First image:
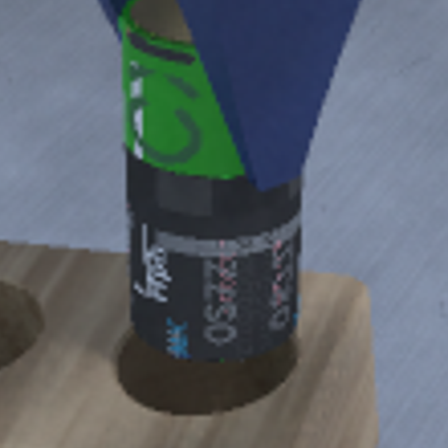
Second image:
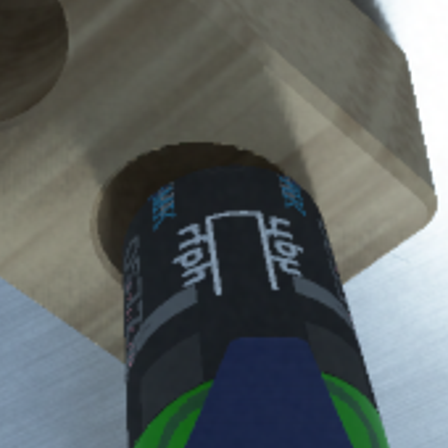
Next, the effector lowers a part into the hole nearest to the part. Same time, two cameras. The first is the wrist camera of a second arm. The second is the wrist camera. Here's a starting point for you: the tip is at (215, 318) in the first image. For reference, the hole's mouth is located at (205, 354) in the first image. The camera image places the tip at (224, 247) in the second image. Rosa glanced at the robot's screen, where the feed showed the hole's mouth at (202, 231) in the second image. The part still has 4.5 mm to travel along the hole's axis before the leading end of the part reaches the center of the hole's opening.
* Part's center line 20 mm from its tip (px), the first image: (215, 204)
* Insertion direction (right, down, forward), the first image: [0.03, 0.78, 0.63]
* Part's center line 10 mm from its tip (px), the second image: (234, 306)
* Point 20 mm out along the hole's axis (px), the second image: (192, 358)
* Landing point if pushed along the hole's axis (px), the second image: (226, 221)
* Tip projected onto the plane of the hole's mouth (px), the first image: (218, 341)

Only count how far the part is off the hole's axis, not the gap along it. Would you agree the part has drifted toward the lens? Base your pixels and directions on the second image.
Yes

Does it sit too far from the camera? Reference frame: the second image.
No.

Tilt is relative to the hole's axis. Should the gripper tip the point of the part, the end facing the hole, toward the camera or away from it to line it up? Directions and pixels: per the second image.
Toward the camera

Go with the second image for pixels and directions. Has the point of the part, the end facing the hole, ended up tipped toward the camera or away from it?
Away from it

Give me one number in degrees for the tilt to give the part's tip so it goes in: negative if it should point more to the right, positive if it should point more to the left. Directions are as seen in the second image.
-8°

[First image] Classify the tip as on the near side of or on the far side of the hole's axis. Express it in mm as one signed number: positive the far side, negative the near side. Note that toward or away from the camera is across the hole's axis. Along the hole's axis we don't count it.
3

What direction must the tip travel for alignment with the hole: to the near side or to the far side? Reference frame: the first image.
Near side
